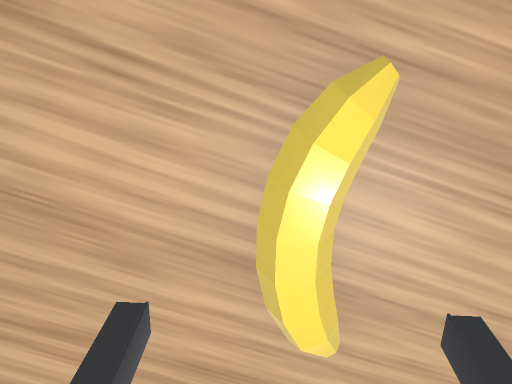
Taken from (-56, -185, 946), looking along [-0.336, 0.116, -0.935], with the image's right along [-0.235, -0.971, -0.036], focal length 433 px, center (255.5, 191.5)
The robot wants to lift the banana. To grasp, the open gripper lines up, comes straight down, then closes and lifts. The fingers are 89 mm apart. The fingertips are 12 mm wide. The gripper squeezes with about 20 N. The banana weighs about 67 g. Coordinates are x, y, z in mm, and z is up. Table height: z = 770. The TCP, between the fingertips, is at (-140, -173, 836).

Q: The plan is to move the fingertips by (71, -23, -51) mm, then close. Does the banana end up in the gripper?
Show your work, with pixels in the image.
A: Open fingertips: (185, 53) and (437, 60)
Their height above the table: 15 mm
Way in: clear.
Between the pads: nothing. They close 1 mm short of it.
Answer: No

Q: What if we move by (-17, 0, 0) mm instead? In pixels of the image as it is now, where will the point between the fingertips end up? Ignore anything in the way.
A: (306, 367)

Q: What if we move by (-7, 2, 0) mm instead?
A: (294, 343)

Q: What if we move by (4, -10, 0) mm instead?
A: (324, 306)

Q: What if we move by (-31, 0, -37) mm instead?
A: (306, 326)
